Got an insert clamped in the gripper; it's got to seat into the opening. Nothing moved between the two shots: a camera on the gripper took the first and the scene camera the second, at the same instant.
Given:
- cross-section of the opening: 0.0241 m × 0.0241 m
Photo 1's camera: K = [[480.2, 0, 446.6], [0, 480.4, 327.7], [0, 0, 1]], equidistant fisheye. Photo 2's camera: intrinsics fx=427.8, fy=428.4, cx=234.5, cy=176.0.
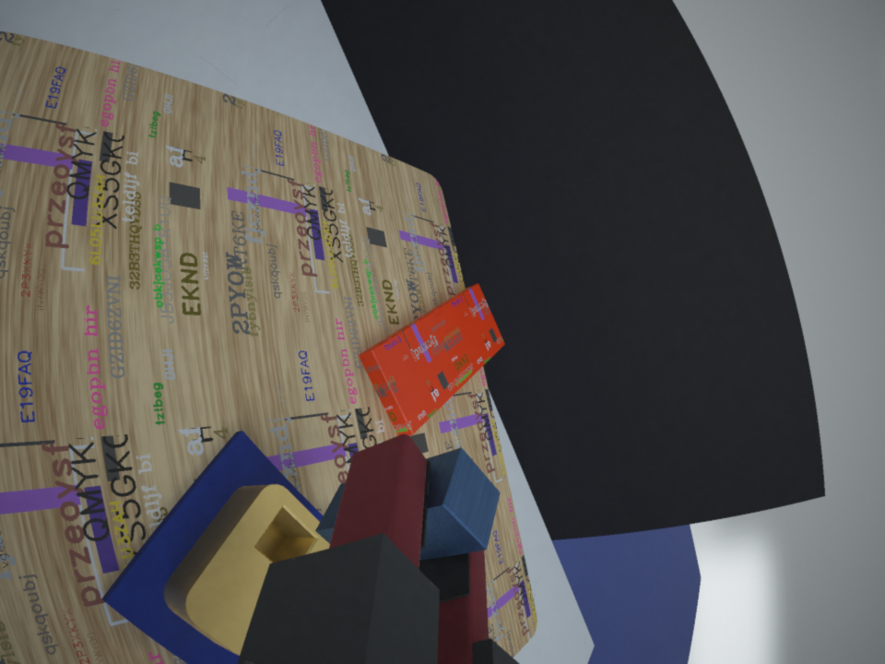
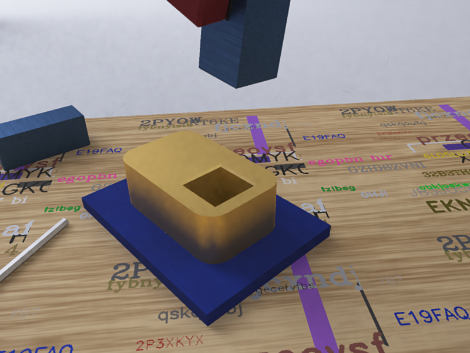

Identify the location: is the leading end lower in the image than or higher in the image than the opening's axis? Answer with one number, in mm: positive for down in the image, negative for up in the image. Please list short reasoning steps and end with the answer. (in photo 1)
Leading end at [347, 526], opening at [287, 542]
Gap along the axis ≈ 51.6 mm
Pushed straight in, it lands at [275, 523]
Its miss has a component of 18.1 px up in the image
Scale that way ≈ 2.12 px/mm
Offset = 18.1 / 2.12 = 8.5 mm
Answer: -8.5

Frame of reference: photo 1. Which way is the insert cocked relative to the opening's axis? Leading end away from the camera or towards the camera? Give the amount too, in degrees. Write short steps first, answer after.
Leading end at [347, 526]
50 mm back along its center line: [452, 503]
If it were straight, that would be at [453, 524]
The difference has a component of 1.2 px away from the camera
At about 1.95 px/mm, that's 1.2 / 1.95 = 0.6 mm
Its rear end leans asin(0.6 / 50) = 1° that way, so its leading end points towards the camera
Answer: towards, 1 degree

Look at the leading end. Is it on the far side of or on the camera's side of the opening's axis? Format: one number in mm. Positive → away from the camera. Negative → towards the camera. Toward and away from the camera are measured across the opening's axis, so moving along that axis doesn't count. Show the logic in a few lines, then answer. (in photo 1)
Photo 1: leading end at [347, 526], opening at [287, 542]
Photo 2: leading end at [237, 73], opening at [218, 183]
Let g be the gap along the axis, d the offset away from photo 1's camera, and s the offset downward in photo 1
s ≈ -8.6 mm
In photo 1 it looks 22.2 mm out along the axis: 0.55 g + 0.83 d + 0.03 s = 22.2
In photo 2 it looks 45.5 mm out along the axis: 0.83 g - 0.53 d + 0.15 s = 45.5
Solving: g = 51.8 mm, d = -7.2 mm
Answer: -7.2

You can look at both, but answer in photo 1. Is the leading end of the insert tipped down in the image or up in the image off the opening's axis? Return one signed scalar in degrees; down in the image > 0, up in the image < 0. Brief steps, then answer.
Leading end at [347, 526]
50 mm back along its center line: [452, 503]
If it were straight, that would be at [453, 524]
The difference has a component of 20.9 px up in the image
At about 3.13 px/mm, that's 20.9 / 3.13 = 6.7 mm
Its rear end leans asin(6.7 / 50) = 8° that way, so its leading end points down in the image
Answer: 8

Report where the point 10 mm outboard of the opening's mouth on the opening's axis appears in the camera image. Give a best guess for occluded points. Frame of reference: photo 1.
[300, 543]

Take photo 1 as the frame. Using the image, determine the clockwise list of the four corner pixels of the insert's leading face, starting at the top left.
[339, 486], [376, 521], [356, 565], [315, 530]

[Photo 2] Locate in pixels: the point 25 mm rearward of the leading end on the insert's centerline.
[245, 12]

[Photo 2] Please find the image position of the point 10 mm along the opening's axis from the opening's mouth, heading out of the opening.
[217, 165]

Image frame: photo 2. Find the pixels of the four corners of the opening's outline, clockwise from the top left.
[182, 183], [220, 165], [254, 184], [215, 205]

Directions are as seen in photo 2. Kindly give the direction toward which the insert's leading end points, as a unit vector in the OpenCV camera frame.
[-0.11, 0.81, 0.57]

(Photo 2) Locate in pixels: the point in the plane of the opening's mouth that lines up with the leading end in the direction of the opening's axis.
[238, 177]
